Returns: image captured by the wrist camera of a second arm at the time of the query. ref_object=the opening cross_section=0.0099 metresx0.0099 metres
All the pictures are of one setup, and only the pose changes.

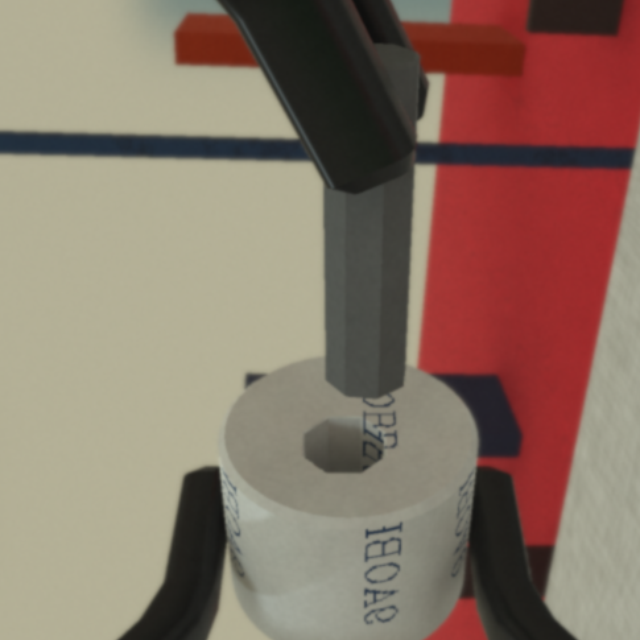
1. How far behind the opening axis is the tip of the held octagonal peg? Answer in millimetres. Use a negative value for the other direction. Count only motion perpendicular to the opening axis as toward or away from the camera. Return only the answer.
-0.2
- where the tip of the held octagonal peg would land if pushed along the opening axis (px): (365, 444)

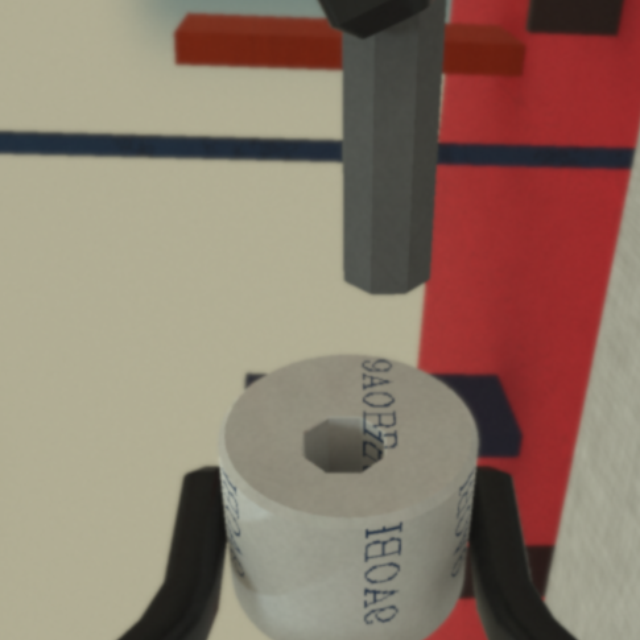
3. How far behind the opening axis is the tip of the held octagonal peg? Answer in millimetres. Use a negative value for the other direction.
-1.7
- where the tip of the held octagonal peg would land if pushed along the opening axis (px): (380, 453)

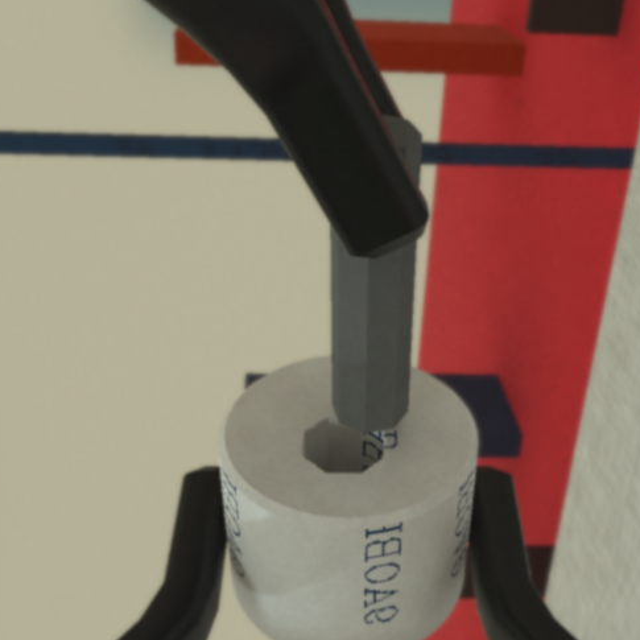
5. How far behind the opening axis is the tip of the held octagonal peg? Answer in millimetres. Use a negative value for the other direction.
+4.2
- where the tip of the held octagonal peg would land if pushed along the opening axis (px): (369, 421)

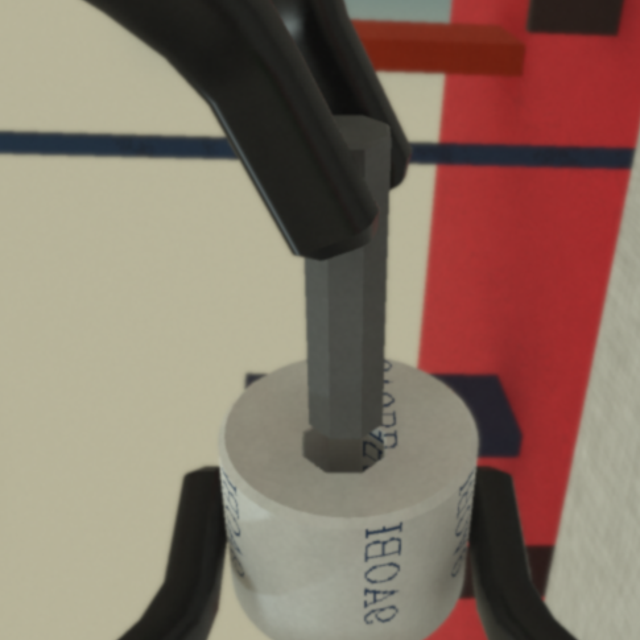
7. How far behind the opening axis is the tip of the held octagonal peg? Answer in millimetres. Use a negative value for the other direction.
+2.1
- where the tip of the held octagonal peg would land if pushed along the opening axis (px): (345, 432)

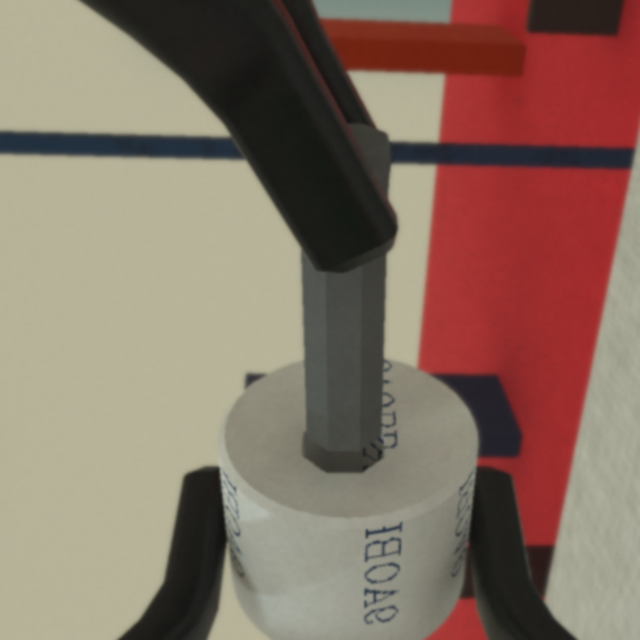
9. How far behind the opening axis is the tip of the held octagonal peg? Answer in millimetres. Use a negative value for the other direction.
0.0
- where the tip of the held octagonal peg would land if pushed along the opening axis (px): (344, 443)

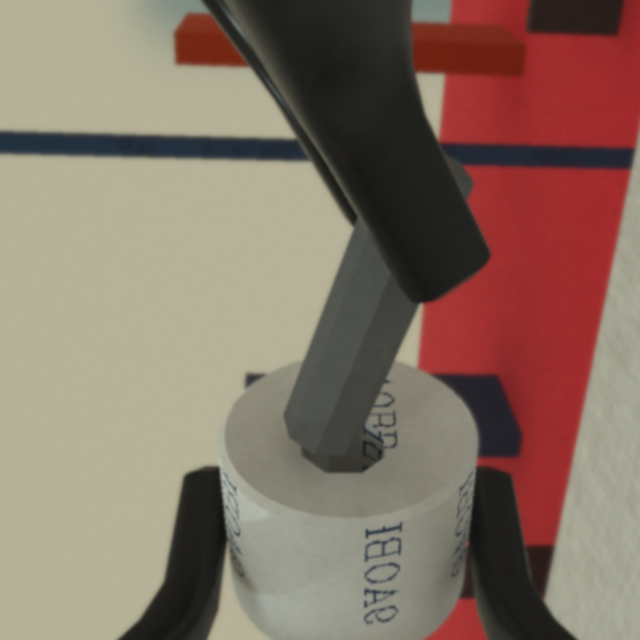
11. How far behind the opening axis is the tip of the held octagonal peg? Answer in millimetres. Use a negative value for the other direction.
+0.3
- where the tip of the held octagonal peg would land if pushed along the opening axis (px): (320, 442)

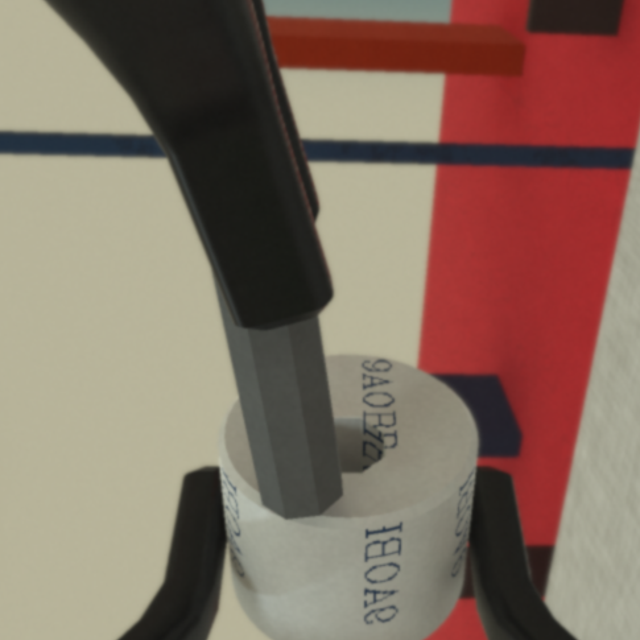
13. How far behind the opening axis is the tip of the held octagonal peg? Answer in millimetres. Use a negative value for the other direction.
-9.6
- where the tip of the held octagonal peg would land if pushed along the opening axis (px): (303, 502)

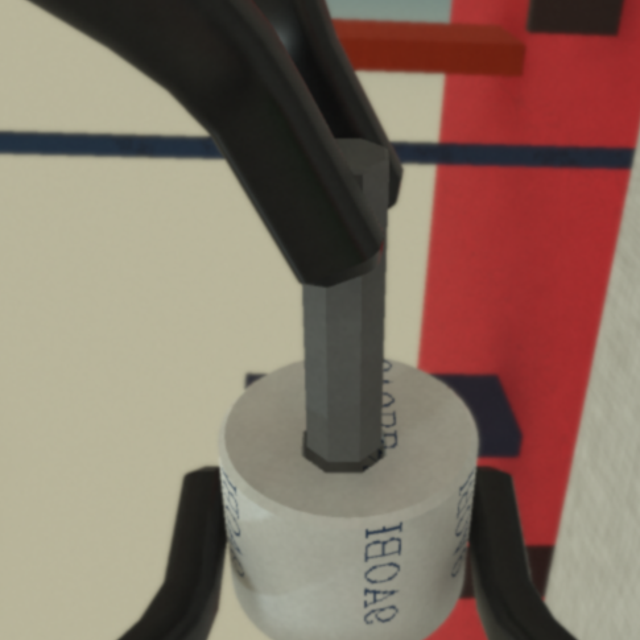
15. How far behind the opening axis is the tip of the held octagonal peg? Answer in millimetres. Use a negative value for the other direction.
0.0
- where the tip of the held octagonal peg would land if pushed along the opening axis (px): (344, 443)
